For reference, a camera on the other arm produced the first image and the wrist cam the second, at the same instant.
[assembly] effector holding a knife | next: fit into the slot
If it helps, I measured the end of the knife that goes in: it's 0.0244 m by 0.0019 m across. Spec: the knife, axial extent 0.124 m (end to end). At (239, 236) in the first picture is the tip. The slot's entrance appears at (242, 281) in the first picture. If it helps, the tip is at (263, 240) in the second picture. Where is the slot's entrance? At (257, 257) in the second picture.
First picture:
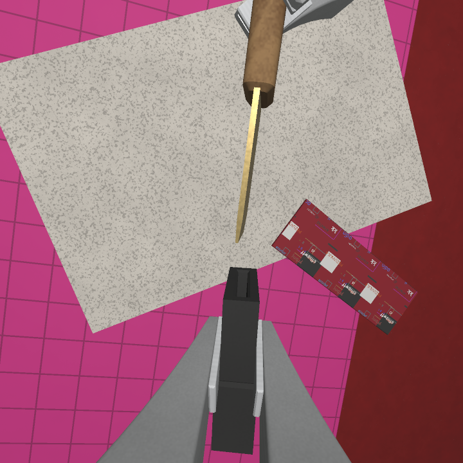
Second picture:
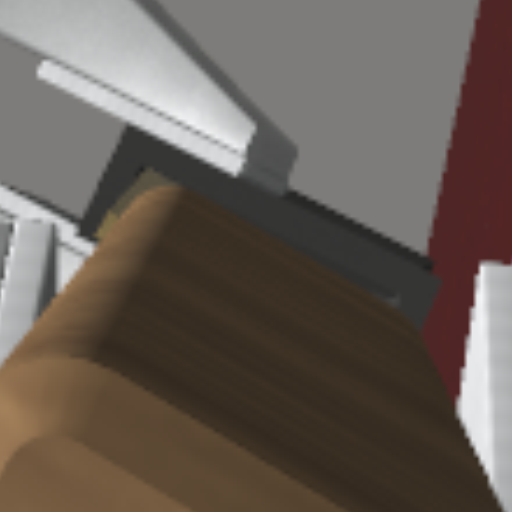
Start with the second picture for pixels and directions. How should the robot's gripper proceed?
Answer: Tilt the knife's tail end 4° toward the top of the picture, pivoting on its tip. Turn it 3° anticlockwise, as seen from its tail end. Move the knife 2.0 mm toward the bottom of the picture. Then push it straight in.
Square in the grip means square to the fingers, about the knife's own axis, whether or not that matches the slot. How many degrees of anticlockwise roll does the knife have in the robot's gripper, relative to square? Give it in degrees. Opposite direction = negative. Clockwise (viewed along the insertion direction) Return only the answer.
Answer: -24
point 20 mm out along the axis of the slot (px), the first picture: (245, 231)
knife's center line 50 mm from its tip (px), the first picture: (258, 96)
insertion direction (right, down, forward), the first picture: [-0.05, 0.98, 0.19]
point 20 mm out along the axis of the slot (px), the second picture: (257, 264)
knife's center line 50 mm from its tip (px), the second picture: (259, 319)
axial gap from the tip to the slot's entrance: 17.8 mm
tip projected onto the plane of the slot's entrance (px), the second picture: (263, 236)
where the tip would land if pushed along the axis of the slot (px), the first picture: (237, 281)
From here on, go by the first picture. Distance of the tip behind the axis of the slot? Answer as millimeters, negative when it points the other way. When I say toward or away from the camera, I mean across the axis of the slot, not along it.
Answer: -0.3
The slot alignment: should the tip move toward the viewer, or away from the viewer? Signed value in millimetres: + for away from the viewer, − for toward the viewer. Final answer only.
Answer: 0.3
